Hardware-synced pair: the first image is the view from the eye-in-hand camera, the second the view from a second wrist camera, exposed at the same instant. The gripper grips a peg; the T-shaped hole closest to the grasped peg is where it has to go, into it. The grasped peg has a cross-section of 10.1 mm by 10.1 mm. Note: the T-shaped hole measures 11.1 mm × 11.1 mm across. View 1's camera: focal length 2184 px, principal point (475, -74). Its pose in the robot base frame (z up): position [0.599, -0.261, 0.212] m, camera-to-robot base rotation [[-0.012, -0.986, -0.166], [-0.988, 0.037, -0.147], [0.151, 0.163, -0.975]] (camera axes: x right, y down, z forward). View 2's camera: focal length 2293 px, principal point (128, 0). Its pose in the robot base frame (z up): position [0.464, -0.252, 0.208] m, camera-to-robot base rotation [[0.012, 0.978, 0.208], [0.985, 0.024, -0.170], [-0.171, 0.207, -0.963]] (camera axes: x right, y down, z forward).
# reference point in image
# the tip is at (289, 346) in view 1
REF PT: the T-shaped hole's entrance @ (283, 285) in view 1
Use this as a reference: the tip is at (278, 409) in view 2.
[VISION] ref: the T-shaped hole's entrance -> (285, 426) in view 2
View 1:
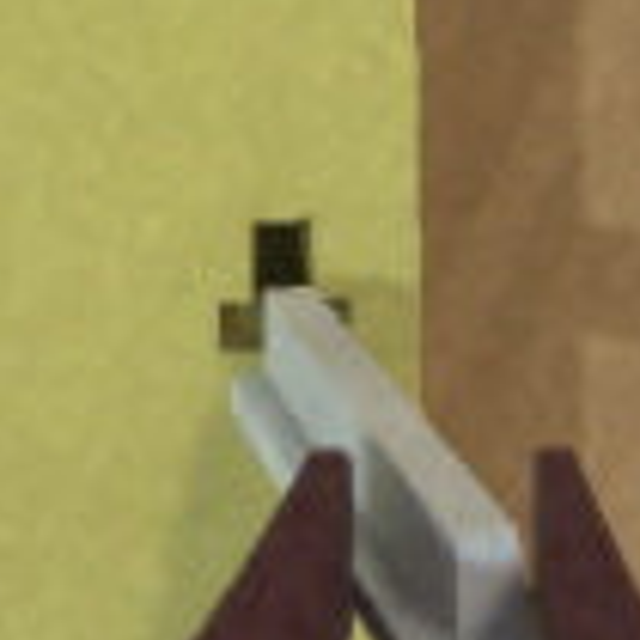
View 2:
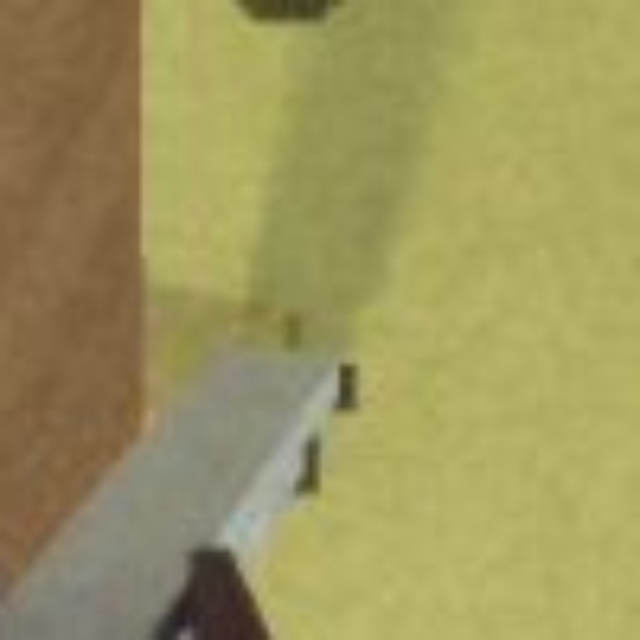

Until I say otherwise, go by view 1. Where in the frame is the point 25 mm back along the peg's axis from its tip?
(369, 453)

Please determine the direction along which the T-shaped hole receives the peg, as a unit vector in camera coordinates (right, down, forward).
[-0.15, -0.16, 0.98]

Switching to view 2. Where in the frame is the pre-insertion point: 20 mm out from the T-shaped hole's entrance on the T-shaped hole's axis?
(257, 531)

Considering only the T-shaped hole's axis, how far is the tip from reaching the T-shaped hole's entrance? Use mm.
5 mm

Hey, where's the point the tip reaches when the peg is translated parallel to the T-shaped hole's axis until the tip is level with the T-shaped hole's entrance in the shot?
(285, 385)

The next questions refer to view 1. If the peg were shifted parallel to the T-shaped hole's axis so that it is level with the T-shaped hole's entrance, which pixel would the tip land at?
(285, 325)

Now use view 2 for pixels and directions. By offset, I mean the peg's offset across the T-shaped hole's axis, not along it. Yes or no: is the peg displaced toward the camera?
Yes

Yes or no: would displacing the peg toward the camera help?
No

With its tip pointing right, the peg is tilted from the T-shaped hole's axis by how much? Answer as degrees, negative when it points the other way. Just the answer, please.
9

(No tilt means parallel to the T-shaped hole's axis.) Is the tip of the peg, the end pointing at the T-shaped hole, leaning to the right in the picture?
Yes

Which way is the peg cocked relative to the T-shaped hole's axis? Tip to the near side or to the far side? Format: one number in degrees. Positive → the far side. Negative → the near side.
-4

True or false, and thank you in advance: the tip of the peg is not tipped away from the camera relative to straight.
True

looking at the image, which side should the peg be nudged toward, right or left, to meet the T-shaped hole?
right

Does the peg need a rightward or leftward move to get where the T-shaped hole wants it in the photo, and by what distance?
Rightward, 1 mm

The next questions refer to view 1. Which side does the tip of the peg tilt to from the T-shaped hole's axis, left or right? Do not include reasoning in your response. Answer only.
left

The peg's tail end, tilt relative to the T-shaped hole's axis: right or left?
right
